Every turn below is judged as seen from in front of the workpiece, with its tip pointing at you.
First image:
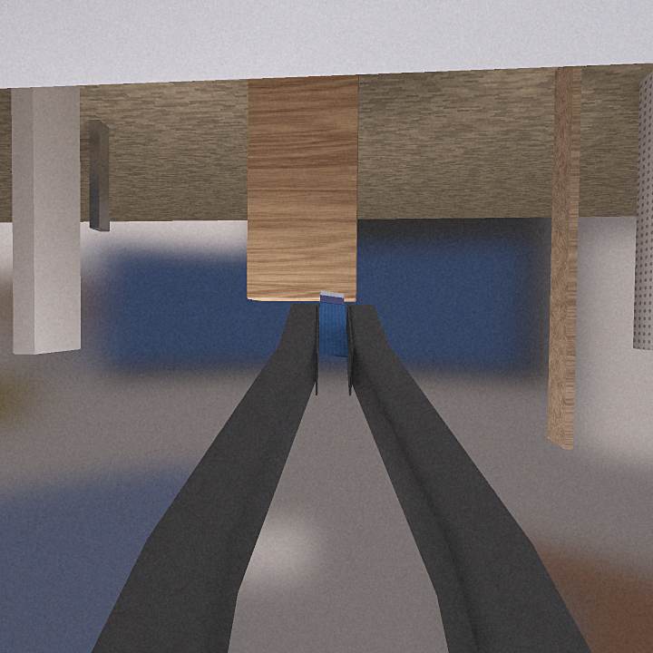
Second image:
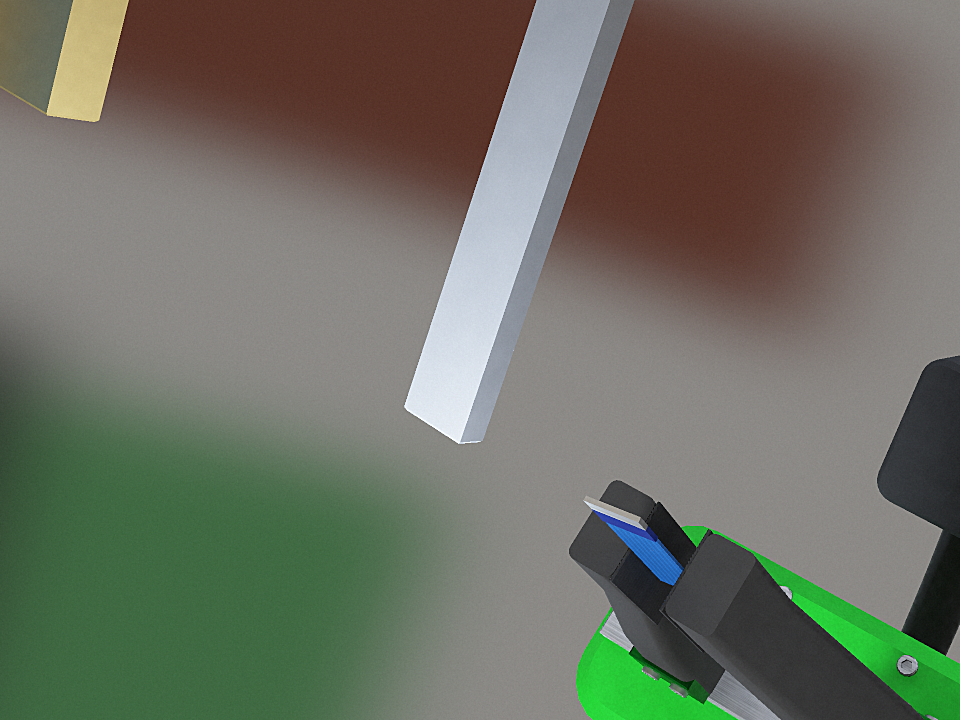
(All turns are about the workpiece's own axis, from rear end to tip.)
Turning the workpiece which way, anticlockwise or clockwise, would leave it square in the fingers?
Clockwise
